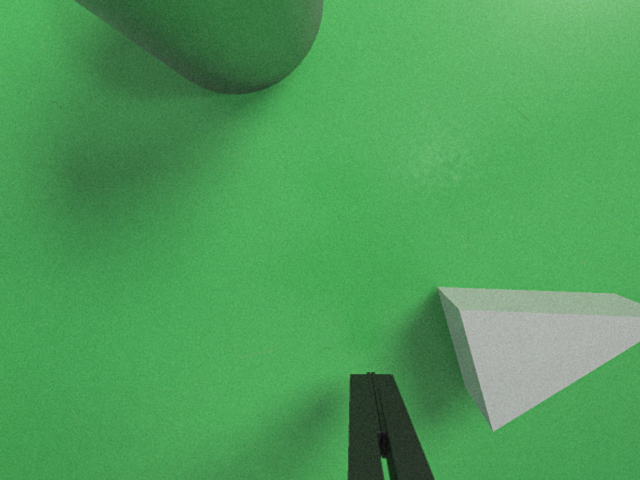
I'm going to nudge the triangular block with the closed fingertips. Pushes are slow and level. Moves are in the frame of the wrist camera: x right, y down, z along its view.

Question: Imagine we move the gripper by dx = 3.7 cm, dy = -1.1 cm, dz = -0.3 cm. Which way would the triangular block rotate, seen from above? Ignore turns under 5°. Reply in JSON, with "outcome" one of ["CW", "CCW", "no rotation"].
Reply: {"outcome": "no rotation"}
